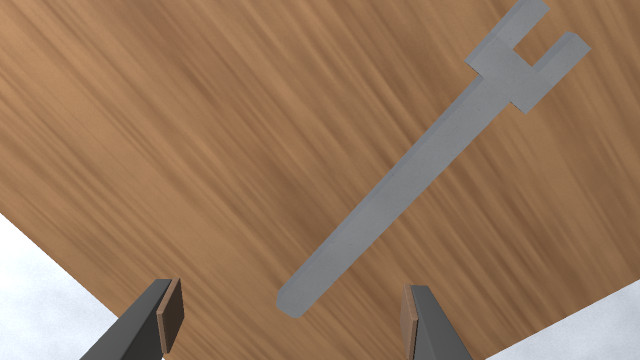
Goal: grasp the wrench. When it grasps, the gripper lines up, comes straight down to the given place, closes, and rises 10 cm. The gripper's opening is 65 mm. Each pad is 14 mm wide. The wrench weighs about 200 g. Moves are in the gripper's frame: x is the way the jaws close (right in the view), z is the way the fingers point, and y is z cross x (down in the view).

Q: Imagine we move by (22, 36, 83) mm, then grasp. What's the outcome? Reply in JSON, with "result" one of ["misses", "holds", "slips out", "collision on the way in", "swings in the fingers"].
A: {"result": "holds"}
